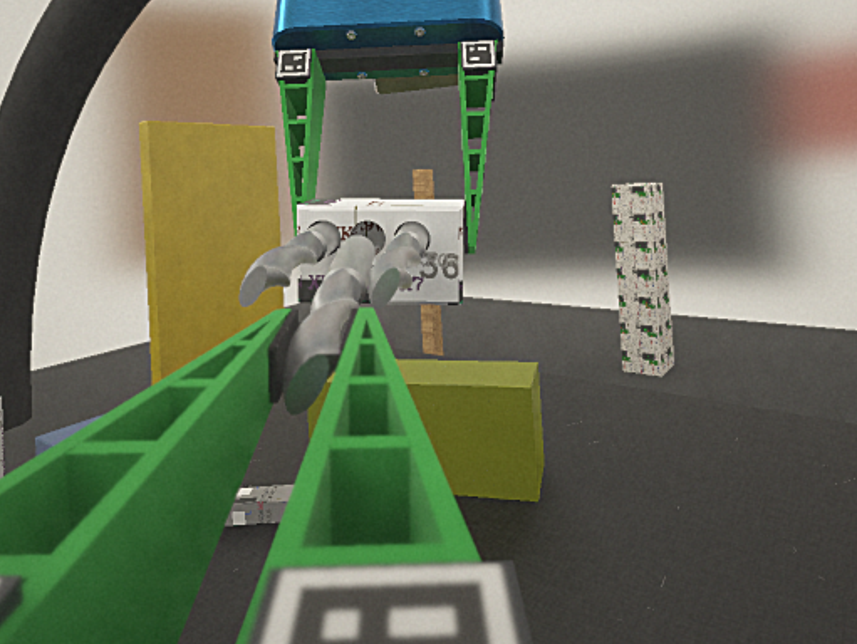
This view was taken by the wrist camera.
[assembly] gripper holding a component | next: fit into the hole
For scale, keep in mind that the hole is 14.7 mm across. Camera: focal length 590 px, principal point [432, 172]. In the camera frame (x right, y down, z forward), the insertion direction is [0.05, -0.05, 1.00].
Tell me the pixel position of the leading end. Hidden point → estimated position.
[357, 252]
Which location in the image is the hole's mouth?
[367, 238]
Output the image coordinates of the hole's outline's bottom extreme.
[367, 257]
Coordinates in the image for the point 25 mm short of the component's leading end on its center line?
[350, 270]
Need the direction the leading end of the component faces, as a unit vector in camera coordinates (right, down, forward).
[-0.04, -0.09, 1.00]
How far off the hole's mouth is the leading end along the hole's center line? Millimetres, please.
Can't tell exactly from nearly end-on: about 22 to 47 mm. A look from the side would settle it.
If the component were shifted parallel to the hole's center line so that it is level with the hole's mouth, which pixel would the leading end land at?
[369, 239]
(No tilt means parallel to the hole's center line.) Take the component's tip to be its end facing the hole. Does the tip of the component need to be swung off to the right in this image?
Yes.
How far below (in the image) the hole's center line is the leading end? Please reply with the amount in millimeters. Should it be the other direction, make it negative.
0.3
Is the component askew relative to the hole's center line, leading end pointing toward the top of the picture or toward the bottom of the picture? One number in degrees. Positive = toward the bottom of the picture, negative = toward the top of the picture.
-2
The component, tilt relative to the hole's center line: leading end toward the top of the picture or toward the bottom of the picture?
Up
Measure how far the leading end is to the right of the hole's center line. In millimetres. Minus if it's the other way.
1.0
